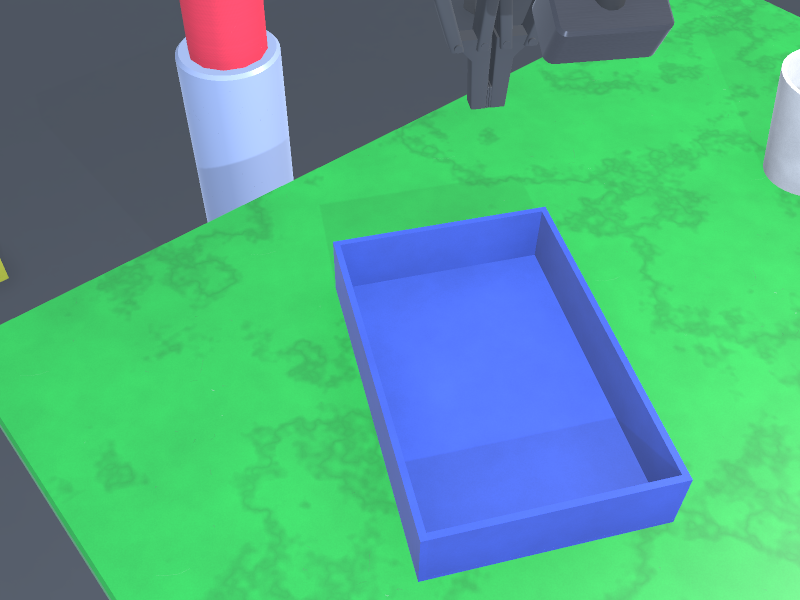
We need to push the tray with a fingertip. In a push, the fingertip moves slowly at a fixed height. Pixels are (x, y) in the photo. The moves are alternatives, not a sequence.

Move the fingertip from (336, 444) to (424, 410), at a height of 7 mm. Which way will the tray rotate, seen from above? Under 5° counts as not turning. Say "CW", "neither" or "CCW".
neither

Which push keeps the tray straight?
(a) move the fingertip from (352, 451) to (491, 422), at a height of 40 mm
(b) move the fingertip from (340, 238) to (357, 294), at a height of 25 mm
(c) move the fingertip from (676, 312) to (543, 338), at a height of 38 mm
(c)

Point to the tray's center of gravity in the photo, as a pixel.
(488, 379)

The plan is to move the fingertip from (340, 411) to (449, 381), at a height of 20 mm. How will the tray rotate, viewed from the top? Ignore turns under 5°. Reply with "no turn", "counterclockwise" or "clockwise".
no turn

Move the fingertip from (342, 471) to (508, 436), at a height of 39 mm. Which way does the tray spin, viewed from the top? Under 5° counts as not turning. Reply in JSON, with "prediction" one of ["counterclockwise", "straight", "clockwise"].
{"prediction": "counterclockwise"}

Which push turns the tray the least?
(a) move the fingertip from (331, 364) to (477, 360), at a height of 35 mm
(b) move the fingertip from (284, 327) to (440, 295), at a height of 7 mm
(a)

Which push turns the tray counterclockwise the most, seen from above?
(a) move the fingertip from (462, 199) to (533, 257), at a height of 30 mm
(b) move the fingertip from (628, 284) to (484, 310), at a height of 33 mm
(b)
